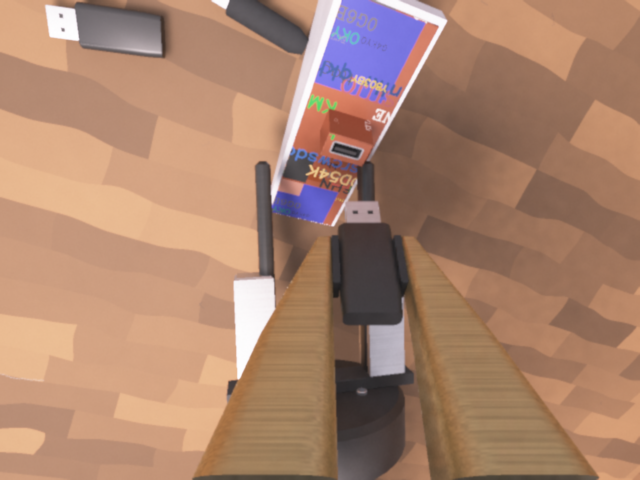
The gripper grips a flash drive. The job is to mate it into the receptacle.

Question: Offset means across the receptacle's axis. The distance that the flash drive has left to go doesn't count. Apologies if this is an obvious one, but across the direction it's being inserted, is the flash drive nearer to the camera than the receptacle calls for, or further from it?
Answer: further

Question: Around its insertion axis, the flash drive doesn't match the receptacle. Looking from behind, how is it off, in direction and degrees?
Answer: Counter-clockwise by 19°

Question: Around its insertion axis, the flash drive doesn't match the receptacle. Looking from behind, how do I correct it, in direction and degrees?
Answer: Clockwise by 19°

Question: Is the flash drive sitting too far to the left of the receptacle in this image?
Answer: No

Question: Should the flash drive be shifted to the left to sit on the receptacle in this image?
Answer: Yes

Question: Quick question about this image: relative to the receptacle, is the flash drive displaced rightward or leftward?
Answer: It's displaced rightward.
